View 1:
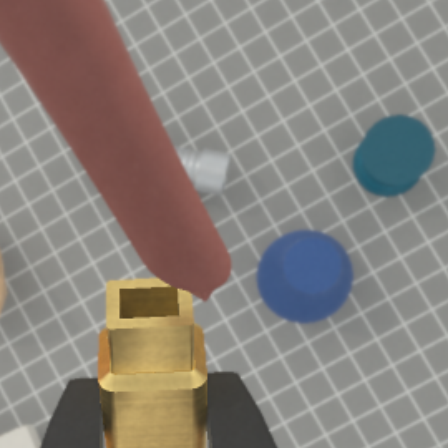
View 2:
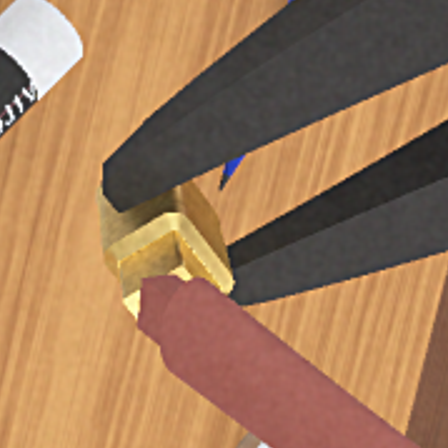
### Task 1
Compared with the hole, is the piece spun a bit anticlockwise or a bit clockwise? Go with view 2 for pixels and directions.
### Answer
clockwise
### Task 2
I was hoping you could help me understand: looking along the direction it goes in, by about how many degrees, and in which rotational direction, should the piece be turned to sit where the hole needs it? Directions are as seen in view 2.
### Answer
43° counterclockwise
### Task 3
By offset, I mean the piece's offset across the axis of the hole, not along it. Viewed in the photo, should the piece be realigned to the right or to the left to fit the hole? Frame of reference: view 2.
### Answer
Right
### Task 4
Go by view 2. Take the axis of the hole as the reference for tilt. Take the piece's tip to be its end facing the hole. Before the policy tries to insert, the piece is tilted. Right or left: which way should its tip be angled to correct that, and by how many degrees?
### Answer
Right, 28 degrees
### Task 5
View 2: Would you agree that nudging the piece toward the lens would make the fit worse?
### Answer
Yes
